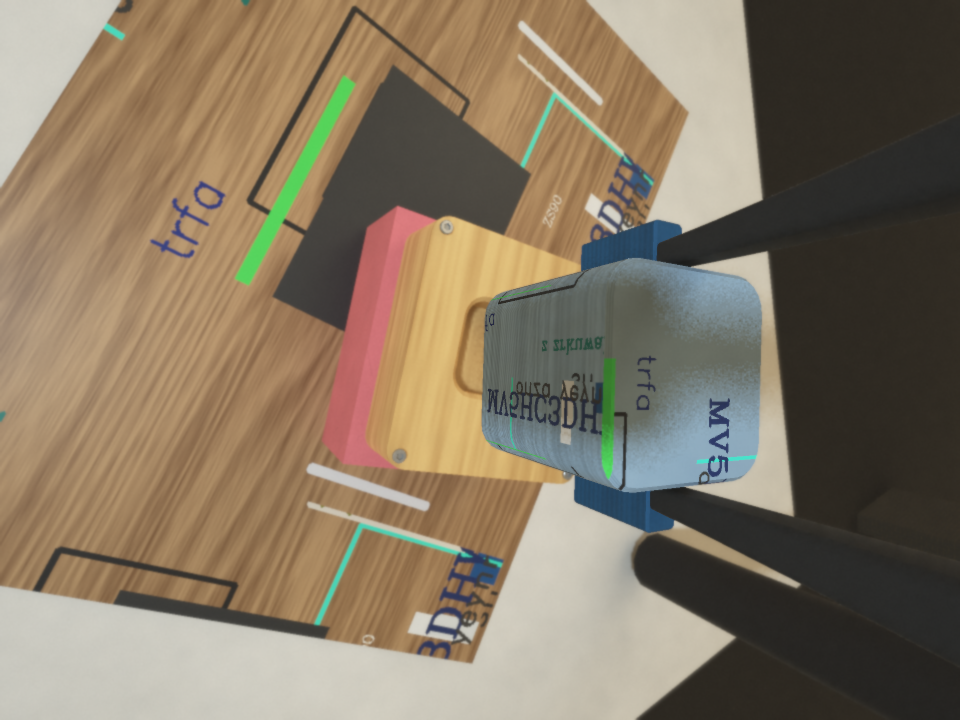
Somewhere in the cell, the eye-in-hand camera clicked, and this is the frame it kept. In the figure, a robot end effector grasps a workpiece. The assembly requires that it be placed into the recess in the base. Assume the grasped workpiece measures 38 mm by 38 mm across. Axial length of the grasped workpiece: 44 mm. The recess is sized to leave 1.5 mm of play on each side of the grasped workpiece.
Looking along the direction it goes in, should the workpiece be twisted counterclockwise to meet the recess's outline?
No.
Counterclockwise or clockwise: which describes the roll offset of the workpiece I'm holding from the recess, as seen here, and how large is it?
Counterclockwise, 9°.
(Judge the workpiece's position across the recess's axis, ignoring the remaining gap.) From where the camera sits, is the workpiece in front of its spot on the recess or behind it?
in front
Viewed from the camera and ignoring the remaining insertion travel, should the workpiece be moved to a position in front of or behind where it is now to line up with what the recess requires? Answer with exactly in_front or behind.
behind
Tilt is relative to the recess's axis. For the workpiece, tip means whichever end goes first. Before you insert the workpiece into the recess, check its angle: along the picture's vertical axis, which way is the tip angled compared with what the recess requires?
Down
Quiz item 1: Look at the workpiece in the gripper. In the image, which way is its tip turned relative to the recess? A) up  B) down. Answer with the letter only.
B
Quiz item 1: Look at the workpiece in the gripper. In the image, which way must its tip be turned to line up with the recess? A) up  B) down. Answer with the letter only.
A
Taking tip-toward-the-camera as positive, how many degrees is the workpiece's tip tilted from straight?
-2 degrees
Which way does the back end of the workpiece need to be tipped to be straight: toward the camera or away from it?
The back end needs to be tipped away from the camera.
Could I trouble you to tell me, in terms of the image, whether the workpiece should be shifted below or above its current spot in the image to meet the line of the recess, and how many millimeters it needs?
Above, 4.7 mm
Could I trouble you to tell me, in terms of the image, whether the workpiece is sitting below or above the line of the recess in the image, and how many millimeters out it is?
Below, 4.7 mm
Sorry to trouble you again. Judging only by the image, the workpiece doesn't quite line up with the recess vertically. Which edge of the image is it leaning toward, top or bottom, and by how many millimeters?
Bottom, 4.7 mm
